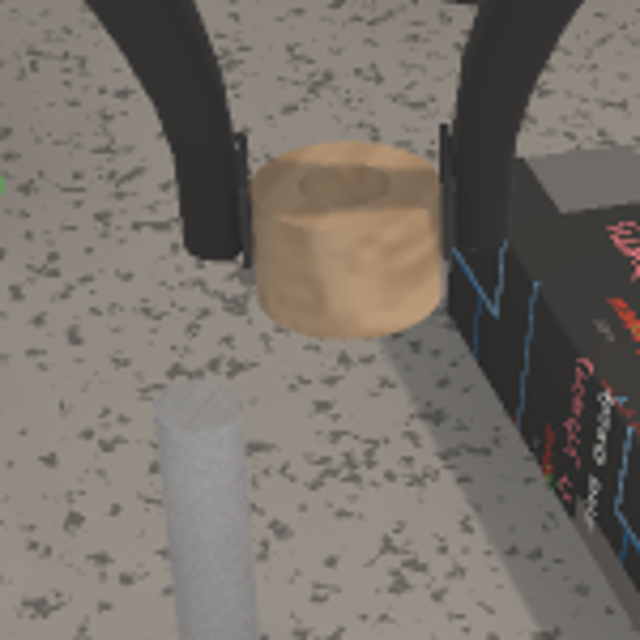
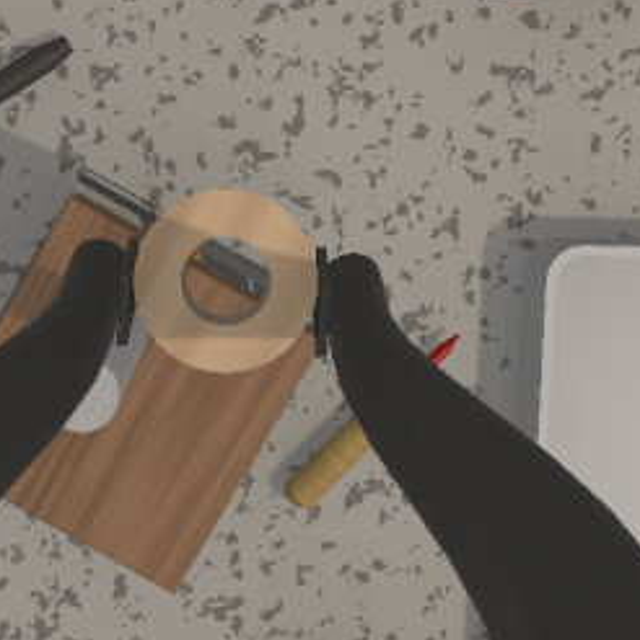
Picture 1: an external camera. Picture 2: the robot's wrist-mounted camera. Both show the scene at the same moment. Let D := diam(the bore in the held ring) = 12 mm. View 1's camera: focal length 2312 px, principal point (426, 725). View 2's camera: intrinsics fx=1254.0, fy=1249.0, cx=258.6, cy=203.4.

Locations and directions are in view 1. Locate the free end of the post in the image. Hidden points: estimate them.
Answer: (197, 406)
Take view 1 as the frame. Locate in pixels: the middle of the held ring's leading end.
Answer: (349, 293)
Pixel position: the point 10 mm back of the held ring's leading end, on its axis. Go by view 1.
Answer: (346, 225)
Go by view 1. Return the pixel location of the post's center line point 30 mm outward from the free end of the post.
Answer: (177, 197)
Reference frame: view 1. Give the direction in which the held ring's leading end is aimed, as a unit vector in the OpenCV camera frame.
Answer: [0.01, 0.76, 0.65]
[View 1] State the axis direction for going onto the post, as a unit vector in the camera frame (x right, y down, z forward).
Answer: [0.01, 0.73, 0.68]
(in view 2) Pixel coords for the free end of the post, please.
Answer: (81, 394)
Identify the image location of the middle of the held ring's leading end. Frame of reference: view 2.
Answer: (226, 274)
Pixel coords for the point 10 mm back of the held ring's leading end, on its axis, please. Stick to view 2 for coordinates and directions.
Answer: (225, 278)
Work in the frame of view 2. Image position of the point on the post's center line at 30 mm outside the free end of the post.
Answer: (52, 442)
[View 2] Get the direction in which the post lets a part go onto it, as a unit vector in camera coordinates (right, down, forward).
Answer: [-0.02, -0.04, 1.00]
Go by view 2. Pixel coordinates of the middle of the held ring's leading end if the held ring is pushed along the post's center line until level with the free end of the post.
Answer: (226, 272)
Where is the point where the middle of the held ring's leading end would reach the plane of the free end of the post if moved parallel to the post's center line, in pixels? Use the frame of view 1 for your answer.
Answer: (350, 314)
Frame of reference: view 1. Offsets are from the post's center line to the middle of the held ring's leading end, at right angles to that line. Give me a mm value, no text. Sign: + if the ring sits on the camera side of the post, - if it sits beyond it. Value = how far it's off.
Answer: -19
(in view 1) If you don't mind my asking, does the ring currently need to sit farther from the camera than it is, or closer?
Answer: closer
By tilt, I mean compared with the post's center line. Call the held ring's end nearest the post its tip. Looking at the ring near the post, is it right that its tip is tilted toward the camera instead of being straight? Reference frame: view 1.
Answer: Yes
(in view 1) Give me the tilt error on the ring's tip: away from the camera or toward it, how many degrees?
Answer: Toward the camera, 3°
